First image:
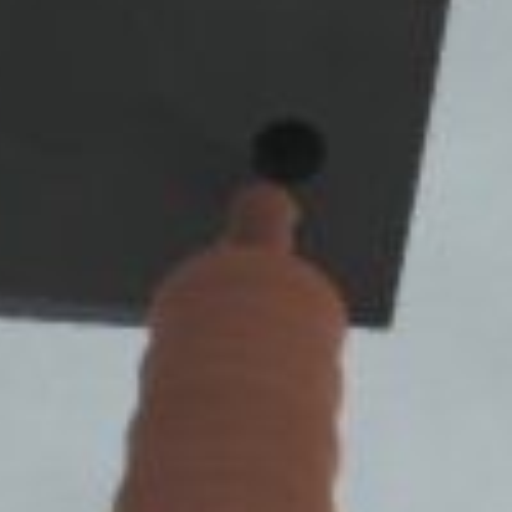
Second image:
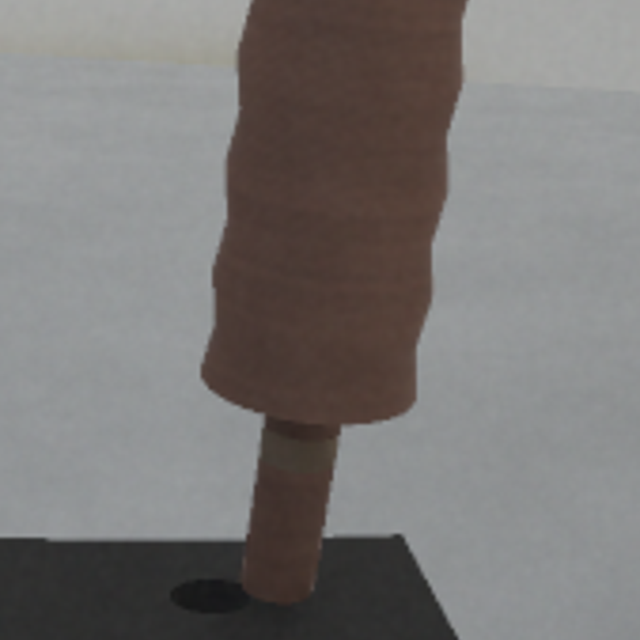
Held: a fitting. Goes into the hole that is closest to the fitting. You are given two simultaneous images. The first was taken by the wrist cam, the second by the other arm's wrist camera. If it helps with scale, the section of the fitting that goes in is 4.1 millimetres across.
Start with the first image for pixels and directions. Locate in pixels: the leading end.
(261, 207)
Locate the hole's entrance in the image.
(289, 153)
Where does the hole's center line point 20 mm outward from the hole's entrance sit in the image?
(305, 329)
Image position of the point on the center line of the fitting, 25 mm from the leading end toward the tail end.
(230, 473)
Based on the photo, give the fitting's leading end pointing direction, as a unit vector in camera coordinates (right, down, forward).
[0.12, -0.40, 0.91]
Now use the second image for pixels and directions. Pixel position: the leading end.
(276, 586)
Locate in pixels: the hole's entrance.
(211, 595)
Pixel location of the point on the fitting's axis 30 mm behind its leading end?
(352, 46)
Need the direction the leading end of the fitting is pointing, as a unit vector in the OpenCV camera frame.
[-0.09, 0.99, 0.14]
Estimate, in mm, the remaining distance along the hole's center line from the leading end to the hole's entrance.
1.2 mm
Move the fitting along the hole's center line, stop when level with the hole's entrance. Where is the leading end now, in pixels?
(275, 604)
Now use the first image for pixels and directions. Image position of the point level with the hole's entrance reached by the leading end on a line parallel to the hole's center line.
(260, 198)
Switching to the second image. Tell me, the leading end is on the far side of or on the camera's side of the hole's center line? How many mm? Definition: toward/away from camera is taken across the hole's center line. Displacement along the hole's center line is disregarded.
camera's side, 0.9 mm
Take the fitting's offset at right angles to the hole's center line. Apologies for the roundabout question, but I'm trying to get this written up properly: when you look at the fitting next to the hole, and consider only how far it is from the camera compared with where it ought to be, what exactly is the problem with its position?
It's too close to the camera
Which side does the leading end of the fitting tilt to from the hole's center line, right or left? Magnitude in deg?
left, 5 degrees
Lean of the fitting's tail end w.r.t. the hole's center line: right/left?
right
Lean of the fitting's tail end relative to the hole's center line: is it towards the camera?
yes
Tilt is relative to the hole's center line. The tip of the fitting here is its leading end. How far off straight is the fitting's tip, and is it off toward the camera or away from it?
4°, away from the camera
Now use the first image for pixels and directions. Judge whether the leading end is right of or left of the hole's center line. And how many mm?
left, 2.0 mm
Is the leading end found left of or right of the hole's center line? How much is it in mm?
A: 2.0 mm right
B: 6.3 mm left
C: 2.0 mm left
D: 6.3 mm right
C
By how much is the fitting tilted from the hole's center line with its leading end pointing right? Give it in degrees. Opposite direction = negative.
6
